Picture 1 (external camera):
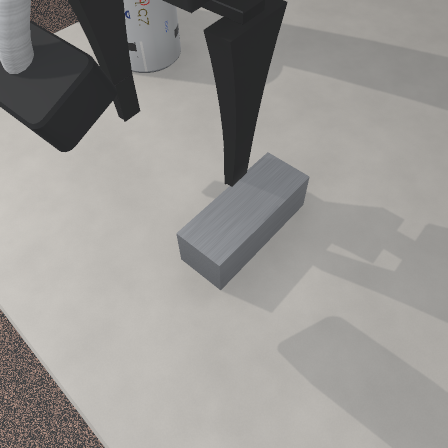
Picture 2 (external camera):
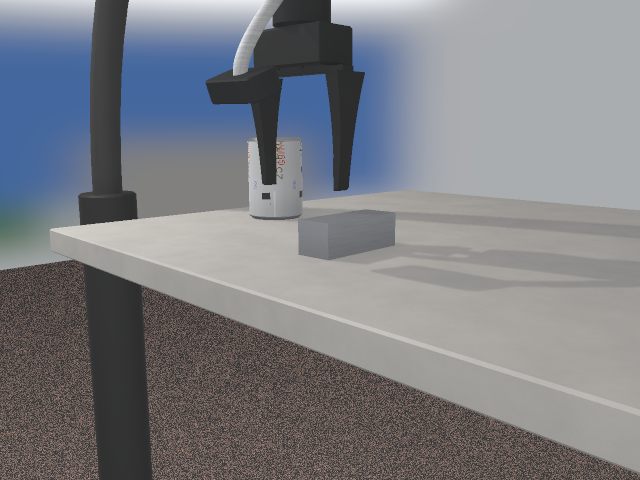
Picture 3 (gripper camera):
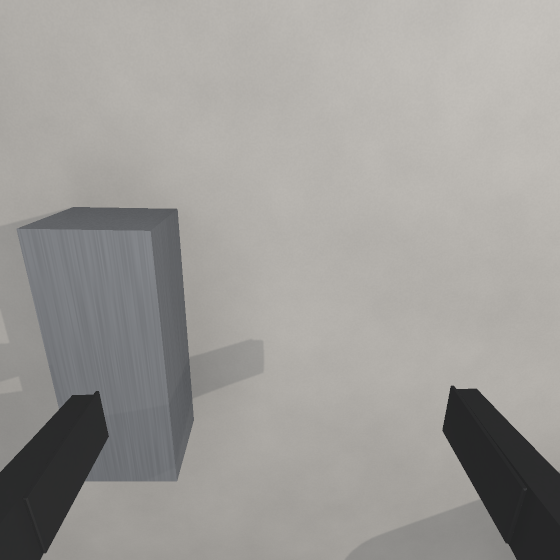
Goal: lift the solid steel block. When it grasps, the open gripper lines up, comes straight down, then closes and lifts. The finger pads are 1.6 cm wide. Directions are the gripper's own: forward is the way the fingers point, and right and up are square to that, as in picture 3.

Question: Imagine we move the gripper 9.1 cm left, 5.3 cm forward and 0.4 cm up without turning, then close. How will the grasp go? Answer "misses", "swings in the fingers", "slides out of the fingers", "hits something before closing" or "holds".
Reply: hits something before closing

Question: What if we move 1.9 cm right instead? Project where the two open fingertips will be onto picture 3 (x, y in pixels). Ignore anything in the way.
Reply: [172, 412] and [512, 407]

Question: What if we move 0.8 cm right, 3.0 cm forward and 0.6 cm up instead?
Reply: [158, 340] and [434, 336]

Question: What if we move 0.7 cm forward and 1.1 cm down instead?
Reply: [120, 427] and [431, 422]

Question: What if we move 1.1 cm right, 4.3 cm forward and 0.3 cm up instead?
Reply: [176, 329] and [428, 326]
